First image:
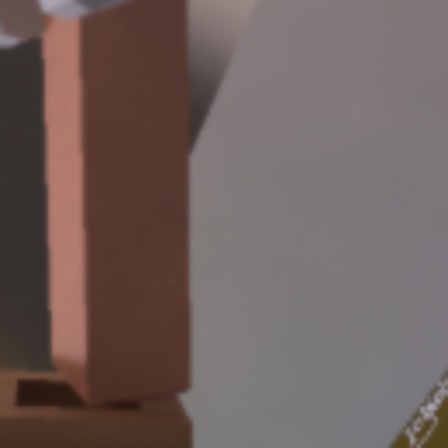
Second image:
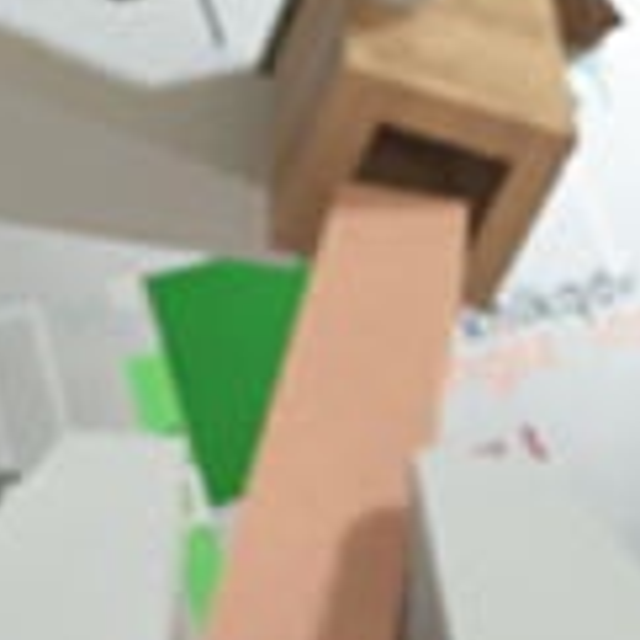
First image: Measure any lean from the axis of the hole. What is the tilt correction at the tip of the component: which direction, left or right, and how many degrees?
Left, 1.8°

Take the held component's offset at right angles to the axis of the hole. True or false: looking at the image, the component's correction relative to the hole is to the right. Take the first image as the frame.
False

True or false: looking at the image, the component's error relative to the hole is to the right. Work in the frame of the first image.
True

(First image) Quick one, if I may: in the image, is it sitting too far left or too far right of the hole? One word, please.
right

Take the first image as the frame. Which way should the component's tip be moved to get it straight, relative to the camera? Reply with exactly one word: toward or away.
toward

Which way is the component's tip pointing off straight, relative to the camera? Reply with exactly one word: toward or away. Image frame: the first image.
away

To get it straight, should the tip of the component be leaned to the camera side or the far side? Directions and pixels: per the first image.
Lean it 11.7° to the camera side.

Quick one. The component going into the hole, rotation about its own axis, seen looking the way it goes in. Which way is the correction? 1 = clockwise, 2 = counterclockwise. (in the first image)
1

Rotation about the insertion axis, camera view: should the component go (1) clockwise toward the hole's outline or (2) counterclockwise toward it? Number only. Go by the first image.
1

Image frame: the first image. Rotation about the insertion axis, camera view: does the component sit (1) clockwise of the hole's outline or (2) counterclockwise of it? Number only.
2
